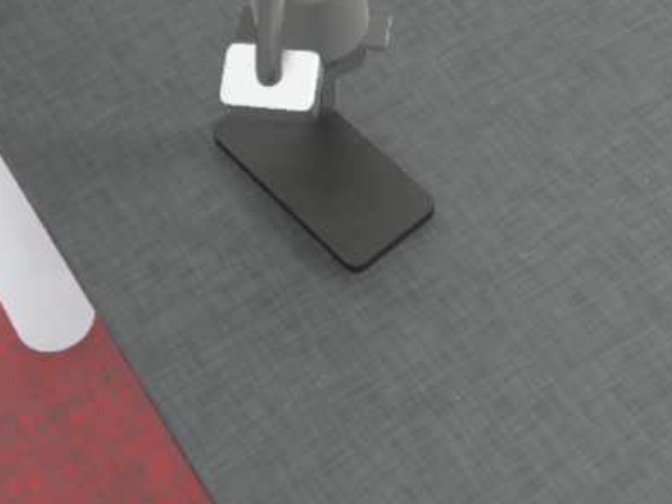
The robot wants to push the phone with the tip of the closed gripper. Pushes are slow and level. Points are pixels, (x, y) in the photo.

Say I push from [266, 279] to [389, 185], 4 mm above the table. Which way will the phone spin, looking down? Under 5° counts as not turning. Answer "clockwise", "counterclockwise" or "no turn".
counterclockwise
